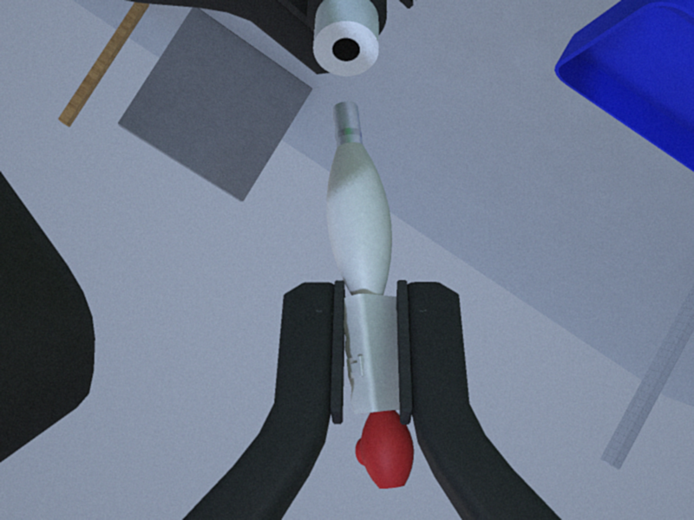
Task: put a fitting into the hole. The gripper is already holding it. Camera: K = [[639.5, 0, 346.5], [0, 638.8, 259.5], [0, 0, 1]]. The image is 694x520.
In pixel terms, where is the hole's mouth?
(346, 49)

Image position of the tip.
(344, 107)

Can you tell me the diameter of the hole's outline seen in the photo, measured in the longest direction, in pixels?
28 px

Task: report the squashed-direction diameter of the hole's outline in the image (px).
24 px

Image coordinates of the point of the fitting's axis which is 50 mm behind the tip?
(386, 441)

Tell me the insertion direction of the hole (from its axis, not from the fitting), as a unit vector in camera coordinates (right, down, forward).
[0.02, -0.82, 0.57]

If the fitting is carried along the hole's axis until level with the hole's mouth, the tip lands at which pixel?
(346, 58)

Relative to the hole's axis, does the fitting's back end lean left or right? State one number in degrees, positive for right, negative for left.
8

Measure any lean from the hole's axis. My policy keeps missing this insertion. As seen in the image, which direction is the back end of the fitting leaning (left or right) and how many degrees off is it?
Right, 8 degrees

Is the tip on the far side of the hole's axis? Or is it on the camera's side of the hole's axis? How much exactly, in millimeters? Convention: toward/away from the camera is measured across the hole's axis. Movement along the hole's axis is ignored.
Far side, 2 mm

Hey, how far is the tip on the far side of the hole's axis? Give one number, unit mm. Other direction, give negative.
2

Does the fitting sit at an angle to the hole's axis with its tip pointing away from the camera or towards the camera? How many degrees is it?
Towards, 20°

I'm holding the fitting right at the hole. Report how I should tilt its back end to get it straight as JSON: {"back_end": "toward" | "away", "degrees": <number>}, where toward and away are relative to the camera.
{"back_end": "toward", "degrees": 20}

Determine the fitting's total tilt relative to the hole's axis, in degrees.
22°
